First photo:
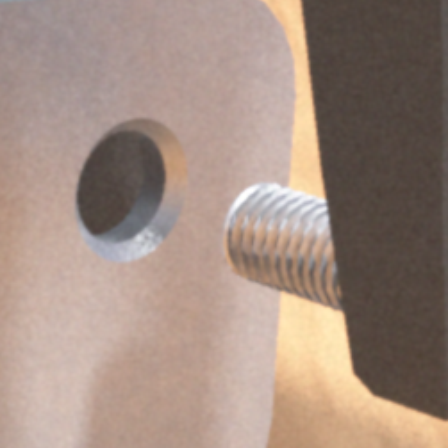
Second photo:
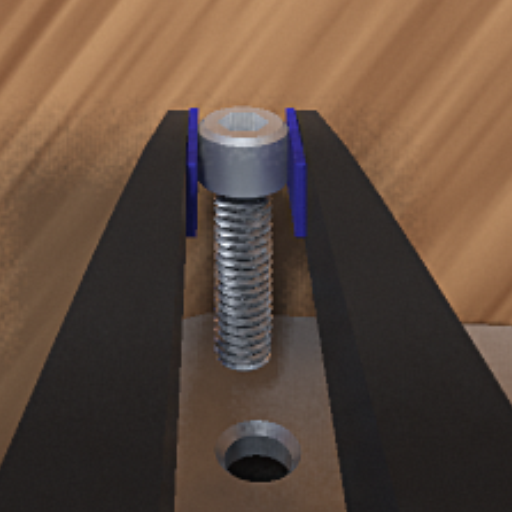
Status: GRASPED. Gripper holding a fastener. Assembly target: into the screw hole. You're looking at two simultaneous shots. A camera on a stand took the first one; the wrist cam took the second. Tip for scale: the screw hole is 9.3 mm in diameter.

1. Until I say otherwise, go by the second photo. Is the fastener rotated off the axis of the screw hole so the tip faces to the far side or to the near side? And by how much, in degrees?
0 deg

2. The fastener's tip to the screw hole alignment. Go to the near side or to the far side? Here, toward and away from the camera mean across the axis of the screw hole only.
near side

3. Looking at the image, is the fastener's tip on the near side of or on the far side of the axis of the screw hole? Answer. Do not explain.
far side
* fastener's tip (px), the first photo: [256, 230]
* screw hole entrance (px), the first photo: [131, 190]
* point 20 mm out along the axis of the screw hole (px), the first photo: [302, 246]
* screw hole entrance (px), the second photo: [258, 450]
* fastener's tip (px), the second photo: [243, 353]
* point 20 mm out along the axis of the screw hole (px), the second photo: [258, 303]
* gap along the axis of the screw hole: 12.6 mm
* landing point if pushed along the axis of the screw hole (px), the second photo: [243, 445]
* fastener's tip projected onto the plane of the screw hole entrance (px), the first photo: [151, 195]

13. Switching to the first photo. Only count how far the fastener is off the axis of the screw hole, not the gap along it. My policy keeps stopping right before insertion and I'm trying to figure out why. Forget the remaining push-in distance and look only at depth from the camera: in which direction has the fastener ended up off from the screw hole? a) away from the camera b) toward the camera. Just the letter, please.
a

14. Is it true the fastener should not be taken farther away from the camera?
Yes
